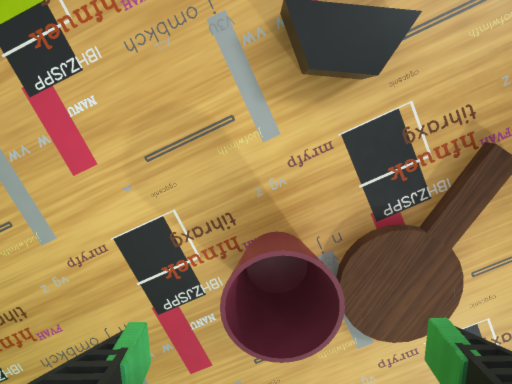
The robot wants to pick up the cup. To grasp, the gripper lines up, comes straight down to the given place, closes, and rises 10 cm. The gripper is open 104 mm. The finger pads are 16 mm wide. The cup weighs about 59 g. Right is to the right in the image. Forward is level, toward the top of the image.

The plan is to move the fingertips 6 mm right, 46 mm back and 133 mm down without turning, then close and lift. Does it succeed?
Yes.

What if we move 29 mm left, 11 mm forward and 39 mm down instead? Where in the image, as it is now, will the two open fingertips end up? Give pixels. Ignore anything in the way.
(111, 269) and (330, 266)

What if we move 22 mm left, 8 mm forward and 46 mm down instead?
(131, 269) and (341, 266)

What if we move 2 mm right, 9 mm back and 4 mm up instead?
(152, 371) and (432, 367)

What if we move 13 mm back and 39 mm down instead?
(174, 315) and (386, 312)
